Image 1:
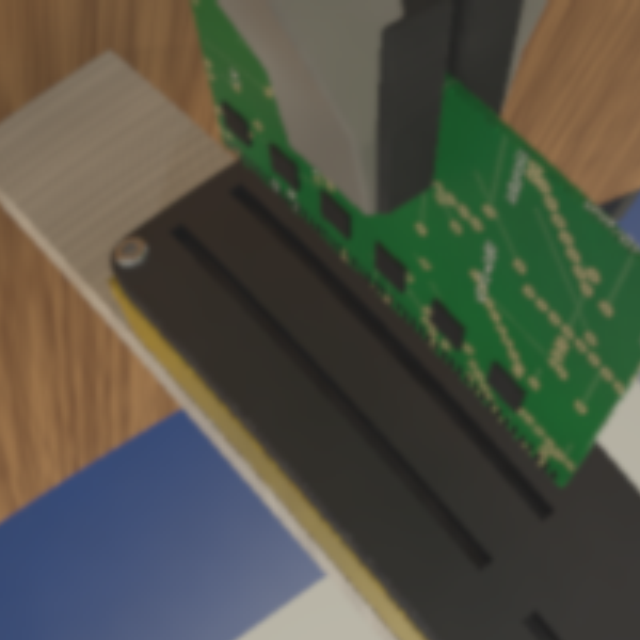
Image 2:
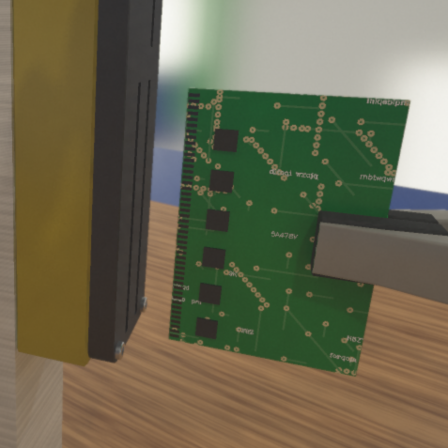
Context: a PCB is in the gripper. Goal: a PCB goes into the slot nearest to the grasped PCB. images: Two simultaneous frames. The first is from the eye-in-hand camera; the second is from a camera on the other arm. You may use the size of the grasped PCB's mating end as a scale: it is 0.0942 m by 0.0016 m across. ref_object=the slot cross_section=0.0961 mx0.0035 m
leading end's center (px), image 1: (383, 292)
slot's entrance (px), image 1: (382, 333)
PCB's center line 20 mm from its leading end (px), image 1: (385, 232)
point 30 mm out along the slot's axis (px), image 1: (384, 253)
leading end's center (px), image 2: (177, 221)
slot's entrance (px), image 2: (132, 215)
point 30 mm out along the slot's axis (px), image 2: (215, 226)
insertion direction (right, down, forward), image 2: [-0.95, -0.12, 0.30]
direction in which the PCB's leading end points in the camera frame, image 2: [-0.95, -0.12, 0.30]
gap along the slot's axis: 17 mm
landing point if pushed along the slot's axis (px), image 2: (132, 215)
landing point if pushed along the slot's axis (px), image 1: (382, 333)

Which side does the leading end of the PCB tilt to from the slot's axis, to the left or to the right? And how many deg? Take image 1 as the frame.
0.0°
